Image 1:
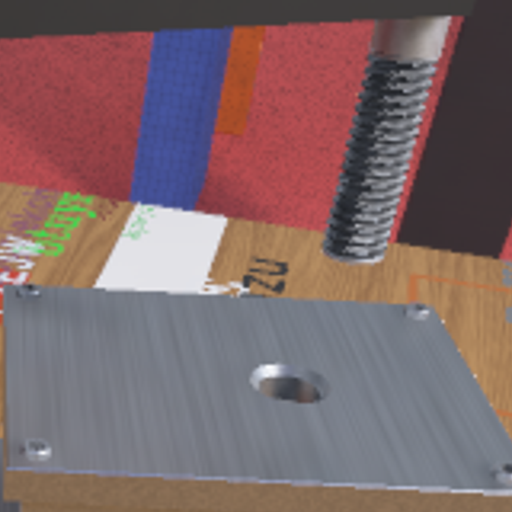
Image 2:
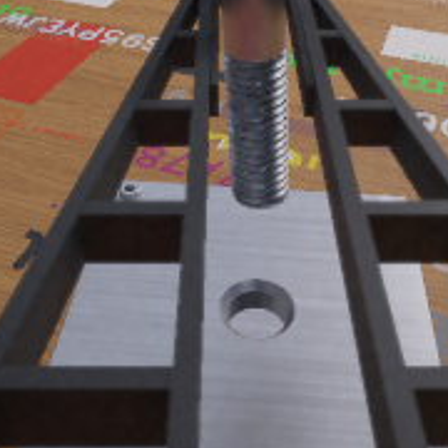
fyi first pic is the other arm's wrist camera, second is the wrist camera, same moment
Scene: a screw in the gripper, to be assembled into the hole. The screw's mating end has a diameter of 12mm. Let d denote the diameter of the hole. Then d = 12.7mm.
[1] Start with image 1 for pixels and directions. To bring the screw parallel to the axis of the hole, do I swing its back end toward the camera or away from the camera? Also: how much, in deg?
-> toward, 2.7 degrees
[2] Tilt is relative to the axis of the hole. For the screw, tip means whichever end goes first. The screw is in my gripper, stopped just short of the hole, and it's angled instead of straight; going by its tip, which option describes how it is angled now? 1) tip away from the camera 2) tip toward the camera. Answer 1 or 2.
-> 2
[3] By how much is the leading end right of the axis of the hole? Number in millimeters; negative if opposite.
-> 5
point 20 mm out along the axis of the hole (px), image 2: (258, 234)
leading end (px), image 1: (351, 253)
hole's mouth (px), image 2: (257, 307)
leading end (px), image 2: (260, 191)
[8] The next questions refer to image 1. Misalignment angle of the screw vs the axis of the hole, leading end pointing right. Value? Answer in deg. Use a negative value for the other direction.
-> 1.1
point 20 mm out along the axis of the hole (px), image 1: (315, 287)
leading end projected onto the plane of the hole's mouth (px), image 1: (315, 384)
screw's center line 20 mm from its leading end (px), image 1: (381, 138)
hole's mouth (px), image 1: (290, 383)
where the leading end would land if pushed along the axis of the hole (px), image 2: (257, 289)
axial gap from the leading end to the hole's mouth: 27 mm
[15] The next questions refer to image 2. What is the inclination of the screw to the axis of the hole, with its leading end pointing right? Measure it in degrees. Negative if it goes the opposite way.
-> 2.9
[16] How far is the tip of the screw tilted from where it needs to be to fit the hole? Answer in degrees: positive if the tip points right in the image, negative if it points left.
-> +2.9°
